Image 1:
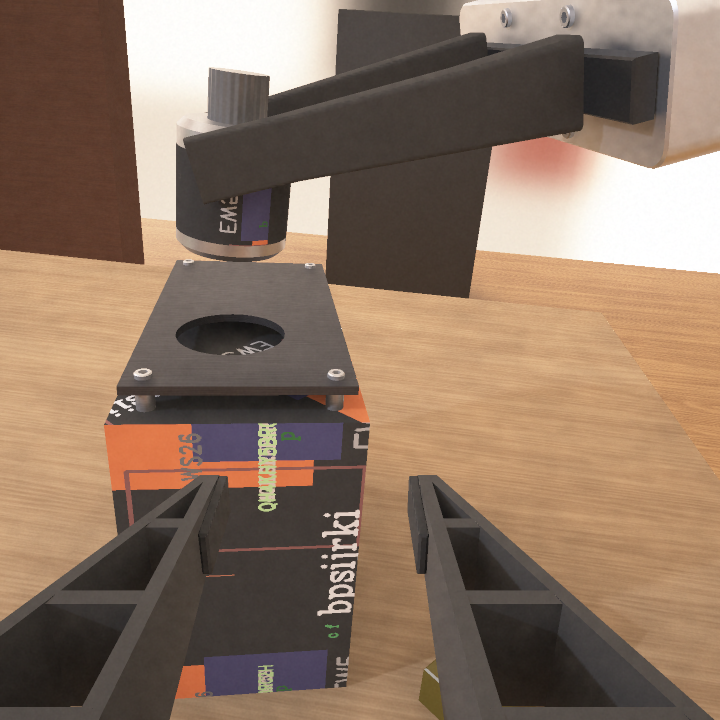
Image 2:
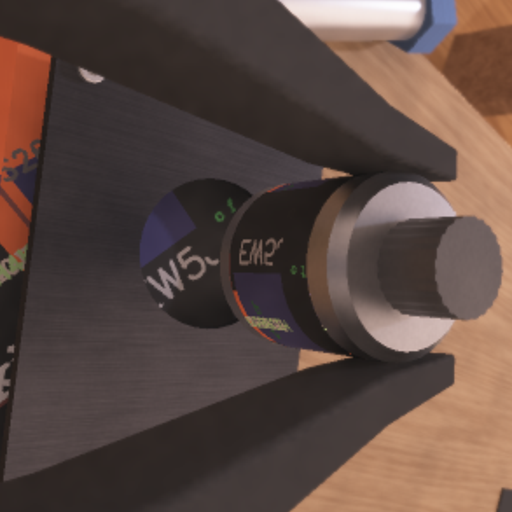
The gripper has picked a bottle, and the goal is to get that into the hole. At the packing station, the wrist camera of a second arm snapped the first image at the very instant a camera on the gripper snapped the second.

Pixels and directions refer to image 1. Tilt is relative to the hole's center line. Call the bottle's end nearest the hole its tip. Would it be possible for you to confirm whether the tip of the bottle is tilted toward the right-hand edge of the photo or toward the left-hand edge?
It is tilted toward the left-hand edge.

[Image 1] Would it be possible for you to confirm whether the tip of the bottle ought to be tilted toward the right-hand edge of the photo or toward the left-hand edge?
It ought to be tilted toward the right-hand edge.

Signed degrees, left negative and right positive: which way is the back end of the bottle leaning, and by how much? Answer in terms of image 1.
+3.6°

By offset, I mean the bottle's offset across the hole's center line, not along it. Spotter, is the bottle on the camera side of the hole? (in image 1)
No

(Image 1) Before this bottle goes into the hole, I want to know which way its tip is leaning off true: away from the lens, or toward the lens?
Away from the lens

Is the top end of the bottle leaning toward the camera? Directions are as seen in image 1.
Yes
